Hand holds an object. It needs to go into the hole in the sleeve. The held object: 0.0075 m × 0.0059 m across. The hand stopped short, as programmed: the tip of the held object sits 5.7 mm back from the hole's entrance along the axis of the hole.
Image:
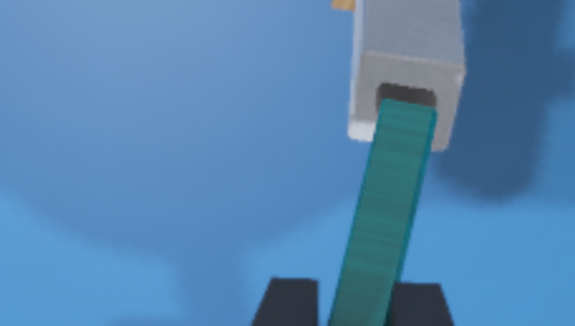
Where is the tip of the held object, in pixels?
(409, 110)
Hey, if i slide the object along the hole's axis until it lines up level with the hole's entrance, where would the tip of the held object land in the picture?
(409, 86)
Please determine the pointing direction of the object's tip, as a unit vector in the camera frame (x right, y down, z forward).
[0.22, -0.94, 0.25]
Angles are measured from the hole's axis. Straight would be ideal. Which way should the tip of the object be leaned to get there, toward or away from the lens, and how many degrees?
Away from the lens, 32.3°
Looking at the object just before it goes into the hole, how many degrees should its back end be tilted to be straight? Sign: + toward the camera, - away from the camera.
+32.3°
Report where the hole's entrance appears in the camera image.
(405, 104)
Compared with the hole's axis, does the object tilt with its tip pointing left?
No
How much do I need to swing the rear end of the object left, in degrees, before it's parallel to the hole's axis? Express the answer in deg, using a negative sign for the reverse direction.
-13.2
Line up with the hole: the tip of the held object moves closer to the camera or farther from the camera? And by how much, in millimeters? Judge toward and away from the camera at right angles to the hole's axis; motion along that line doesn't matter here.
2.7 mm farther
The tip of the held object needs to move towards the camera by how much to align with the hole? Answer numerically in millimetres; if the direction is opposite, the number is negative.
-2.7
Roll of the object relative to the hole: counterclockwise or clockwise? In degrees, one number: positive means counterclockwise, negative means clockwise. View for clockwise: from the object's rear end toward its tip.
6.5
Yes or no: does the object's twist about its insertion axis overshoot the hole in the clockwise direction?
No
